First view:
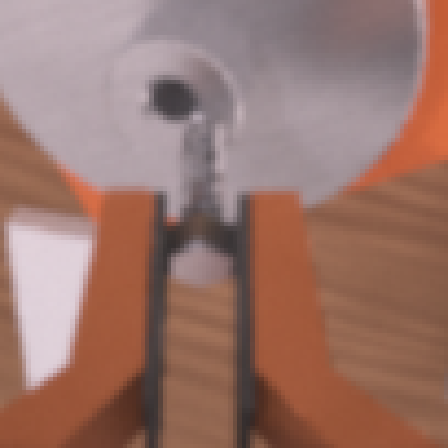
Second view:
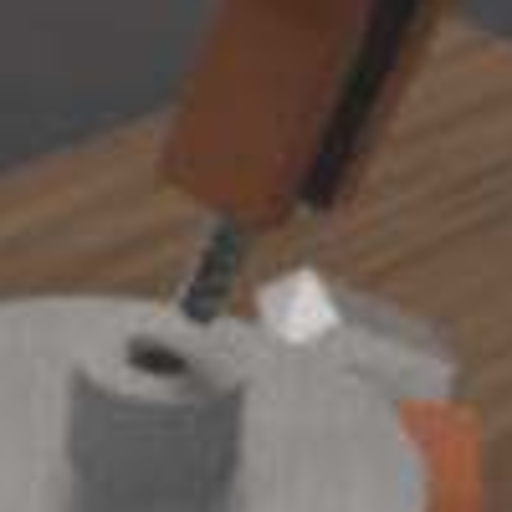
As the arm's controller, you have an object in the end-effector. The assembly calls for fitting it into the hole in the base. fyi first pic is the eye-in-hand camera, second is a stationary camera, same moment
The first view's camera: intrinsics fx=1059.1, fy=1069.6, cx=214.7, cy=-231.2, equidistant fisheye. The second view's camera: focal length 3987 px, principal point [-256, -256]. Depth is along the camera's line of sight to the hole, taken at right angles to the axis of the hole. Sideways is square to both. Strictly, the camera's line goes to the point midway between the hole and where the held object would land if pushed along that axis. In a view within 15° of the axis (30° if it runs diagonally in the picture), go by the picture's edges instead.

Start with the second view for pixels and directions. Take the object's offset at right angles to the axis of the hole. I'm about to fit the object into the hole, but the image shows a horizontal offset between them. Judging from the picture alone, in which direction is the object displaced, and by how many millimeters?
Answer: Right, 3.3 mm.
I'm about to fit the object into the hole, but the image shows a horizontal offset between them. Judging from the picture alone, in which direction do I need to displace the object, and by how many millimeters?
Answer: Left, 3.3 mm.
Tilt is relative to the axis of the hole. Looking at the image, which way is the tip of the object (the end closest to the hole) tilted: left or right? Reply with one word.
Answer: left
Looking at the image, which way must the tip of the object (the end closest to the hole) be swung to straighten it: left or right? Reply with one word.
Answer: right
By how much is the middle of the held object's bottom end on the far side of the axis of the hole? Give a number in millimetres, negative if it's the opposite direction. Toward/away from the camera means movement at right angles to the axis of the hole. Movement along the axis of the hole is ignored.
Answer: 3.8
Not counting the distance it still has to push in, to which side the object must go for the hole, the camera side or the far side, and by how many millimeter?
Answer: To the camera side, 3.8 mm.
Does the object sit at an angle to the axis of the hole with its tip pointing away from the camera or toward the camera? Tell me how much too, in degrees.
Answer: toward, 4.7°
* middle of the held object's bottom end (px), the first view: [203, 129]
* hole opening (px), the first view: [171, 104]
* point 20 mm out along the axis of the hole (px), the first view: [126, 193]
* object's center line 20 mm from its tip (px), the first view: [201, 255]
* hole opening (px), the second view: [160, 354]
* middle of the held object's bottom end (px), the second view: [195, 315]
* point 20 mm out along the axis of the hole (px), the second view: [173, 184]
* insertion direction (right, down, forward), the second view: [-0.03, 0.93, 0.36]
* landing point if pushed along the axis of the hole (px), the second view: [193, 339]
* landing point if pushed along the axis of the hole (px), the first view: [208, 117]
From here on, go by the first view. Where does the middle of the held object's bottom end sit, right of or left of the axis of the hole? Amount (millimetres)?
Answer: right, 5.0 mm
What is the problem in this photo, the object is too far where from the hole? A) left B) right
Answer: B
